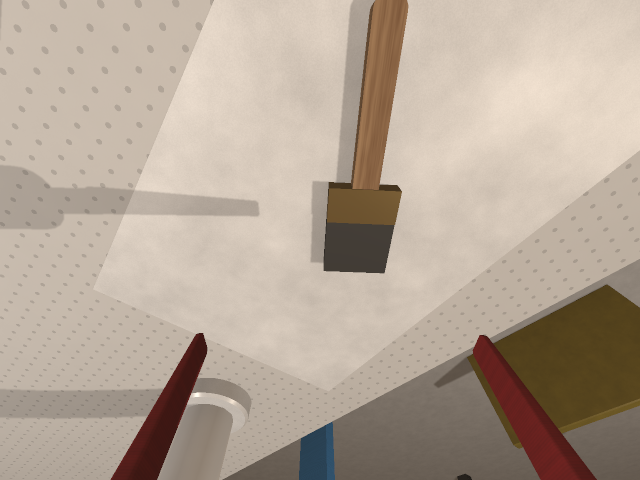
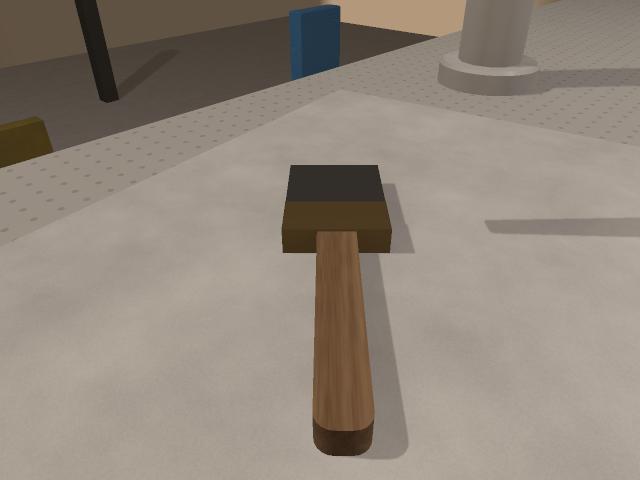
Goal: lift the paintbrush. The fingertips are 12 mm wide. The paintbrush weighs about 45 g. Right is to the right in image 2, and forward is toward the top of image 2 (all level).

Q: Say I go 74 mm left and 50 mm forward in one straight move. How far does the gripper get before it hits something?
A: All the way
